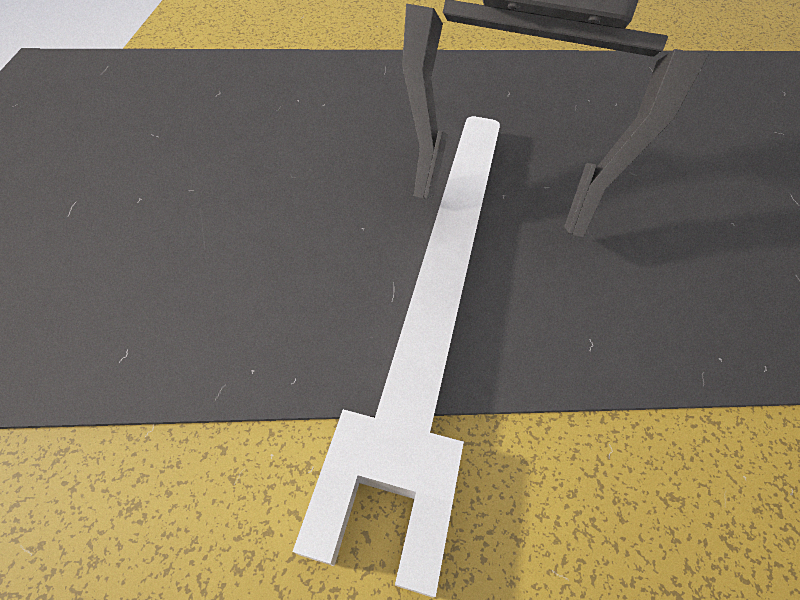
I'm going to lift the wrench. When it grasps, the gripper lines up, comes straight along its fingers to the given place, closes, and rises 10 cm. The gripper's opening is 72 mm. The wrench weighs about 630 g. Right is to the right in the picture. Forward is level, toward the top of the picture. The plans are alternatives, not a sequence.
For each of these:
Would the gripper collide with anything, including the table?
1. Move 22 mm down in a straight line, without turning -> Yes.
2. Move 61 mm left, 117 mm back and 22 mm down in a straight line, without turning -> Yes.
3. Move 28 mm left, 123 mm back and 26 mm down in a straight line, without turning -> Yes.
